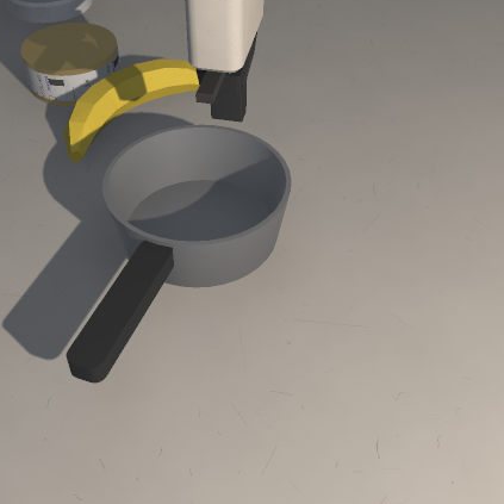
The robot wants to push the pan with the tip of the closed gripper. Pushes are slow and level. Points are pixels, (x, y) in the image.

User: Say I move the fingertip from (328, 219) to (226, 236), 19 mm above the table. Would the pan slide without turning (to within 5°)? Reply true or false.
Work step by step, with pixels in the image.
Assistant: In the image, it goes mostly left.
The center of mass is at (195, 219).
The push's line passes below the center of mass.
Pushing left, below the center of mass, turns it clockwise.
Answer: false
